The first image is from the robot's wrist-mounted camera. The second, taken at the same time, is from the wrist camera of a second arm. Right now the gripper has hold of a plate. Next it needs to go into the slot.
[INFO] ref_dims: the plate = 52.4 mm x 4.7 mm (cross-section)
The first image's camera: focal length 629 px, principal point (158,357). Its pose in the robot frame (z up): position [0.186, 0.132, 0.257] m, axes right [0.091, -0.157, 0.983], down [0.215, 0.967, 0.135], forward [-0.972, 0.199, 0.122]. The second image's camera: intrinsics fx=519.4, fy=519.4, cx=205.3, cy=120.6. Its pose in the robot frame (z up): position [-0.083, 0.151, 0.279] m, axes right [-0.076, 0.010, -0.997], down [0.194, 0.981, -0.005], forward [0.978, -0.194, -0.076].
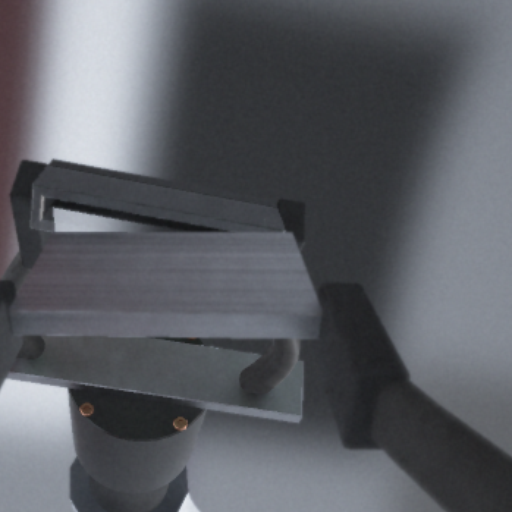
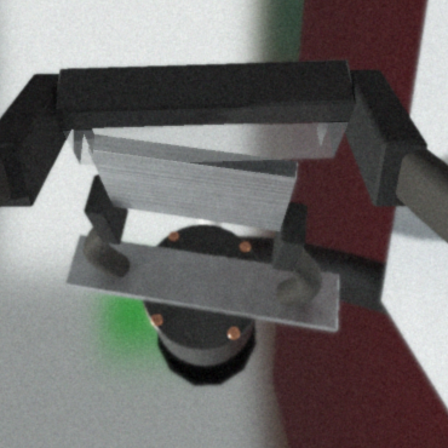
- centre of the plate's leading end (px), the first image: (171,242)
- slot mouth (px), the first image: (156,229)
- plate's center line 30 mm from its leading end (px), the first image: (165,301)
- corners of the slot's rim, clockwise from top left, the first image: (43,197), (271,239), (265,260), (41,219)
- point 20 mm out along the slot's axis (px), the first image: (151,262)
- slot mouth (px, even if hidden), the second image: (206,142)
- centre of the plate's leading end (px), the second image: (191,155)
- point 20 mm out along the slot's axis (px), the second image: (207,177)
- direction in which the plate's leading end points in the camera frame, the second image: [-0.02, -0.51, -0.86]
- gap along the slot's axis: 0.7 cm
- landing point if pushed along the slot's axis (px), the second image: (190,141)
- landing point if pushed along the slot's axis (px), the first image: (172,230)
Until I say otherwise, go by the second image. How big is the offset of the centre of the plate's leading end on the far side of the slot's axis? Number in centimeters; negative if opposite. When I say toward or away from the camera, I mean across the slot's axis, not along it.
0.1
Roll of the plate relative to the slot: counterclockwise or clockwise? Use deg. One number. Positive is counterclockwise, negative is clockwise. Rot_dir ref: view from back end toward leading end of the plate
11
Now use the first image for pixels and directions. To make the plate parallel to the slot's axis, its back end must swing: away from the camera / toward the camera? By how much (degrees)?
0°
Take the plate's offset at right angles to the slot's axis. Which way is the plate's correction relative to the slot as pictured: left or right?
Left
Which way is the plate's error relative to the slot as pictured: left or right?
Right
